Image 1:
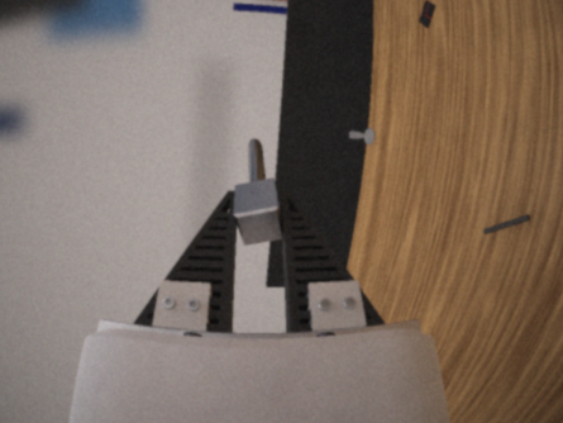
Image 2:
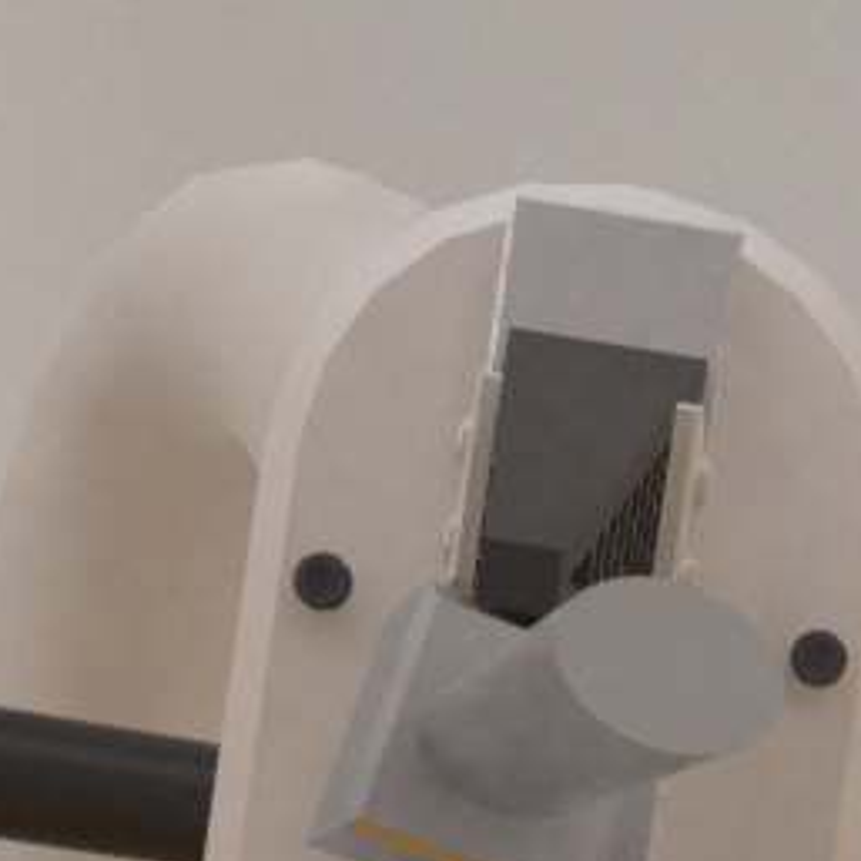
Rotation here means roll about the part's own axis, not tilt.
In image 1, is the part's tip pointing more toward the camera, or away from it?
away
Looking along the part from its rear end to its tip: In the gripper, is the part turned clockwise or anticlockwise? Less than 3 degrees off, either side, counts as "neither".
anticlockwise
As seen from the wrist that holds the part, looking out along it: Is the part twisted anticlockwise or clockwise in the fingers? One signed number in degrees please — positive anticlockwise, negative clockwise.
+12
